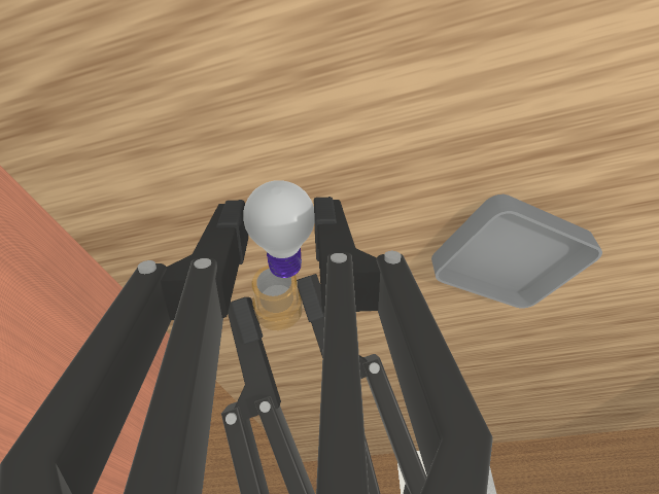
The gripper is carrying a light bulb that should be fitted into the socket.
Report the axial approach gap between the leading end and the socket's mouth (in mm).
11.7 mm

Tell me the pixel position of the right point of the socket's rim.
x=291, y=278

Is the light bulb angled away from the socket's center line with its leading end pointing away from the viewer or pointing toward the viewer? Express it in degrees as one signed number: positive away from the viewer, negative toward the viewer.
0

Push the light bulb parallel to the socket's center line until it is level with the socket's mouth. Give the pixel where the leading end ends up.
x=287, y=281

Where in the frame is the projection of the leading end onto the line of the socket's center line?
x=271, y=265

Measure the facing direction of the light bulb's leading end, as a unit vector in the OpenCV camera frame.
[-0.01, 0.63, 0.78]

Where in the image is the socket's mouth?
x=274, y=281

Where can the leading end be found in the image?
x=285, y=265
